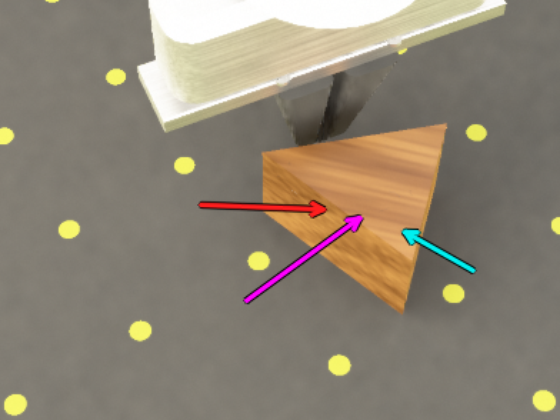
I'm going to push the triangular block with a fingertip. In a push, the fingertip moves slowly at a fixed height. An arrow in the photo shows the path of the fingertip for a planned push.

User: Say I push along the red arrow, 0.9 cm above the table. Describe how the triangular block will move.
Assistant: It slides, and turns clockwise by about 30° (seen from above).
